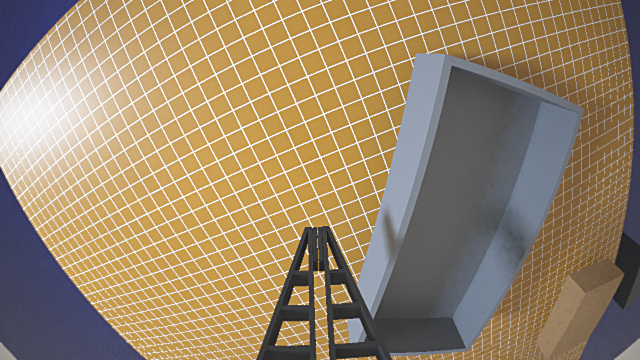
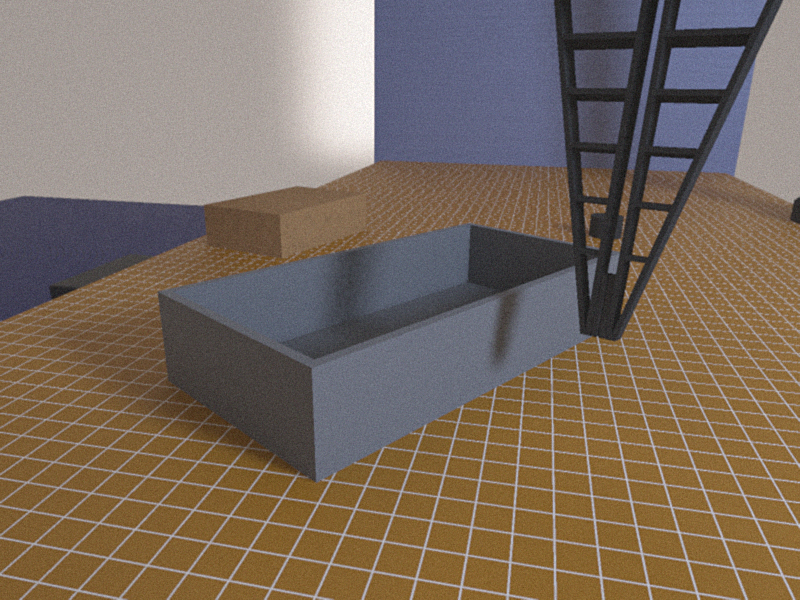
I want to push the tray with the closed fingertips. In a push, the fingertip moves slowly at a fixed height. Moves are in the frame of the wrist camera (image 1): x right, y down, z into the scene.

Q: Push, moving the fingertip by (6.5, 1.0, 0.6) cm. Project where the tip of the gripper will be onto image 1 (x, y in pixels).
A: (437, 244)

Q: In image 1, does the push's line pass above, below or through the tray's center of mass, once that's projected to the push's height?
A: Through it

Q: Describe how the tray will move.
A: It slides along with almost no turn.

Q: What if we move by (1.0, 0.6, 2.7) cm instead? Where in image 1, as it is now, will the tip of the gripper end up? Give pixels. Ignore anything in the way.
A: (335, 234)

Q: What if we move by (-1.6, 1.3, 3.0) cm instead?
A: (291, 244)
